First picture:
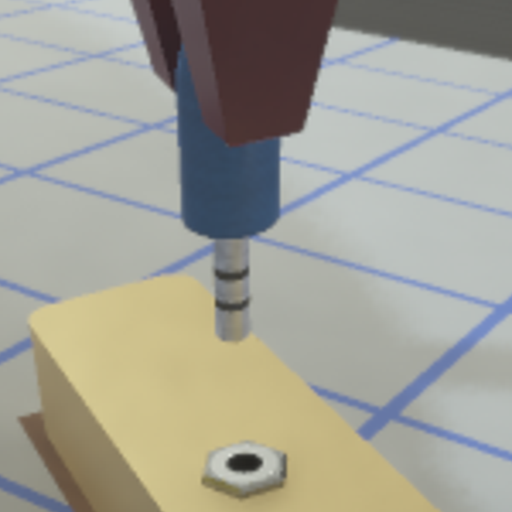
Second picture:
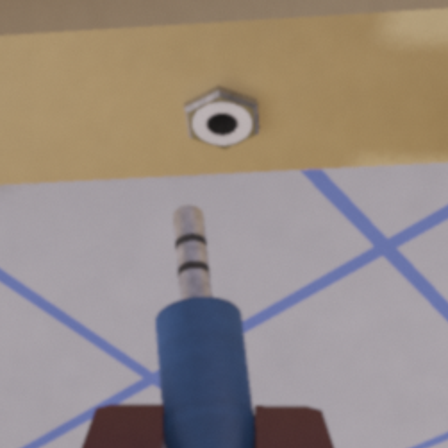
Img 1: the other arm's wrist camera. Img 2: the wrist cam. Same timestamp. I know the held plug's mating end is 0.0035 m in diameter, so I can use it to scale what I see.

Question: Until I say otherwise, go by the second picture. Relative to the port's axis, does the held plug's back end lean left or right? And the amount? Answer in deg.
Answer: 6 degrees right
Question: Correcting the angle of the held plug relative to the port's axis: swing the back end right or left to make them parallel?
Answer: Left
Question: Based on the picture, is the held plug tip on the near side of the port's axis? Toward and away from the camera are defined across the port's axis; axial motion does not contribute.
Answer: Yes
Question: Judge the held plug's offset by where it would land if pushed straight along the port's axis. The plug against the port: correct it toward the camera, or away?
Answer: away
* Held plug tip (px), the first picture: [232, 336]
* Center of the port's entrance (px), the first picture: [244, 463]
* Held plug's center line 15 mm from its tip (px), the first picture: [230, 205]
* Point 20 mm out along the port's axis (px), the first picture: [235, 293]
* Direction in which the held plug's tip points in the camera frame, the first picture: [0.11, 0.78, 0.62]
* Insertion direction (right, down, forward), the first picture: [0.13, 0.83, 0.54]
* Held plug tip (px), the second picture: [187, 211]
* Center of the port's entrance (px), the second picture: [222, 124]
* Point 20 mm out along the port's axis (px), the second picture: [221, 268]
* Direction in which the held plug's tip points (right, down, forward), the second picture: [-0.10, -0.92, 0.37]
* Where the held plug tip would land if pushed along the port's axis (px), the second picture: [189, 119]
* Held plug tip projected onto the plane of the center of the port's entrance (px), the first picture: [238, 443]
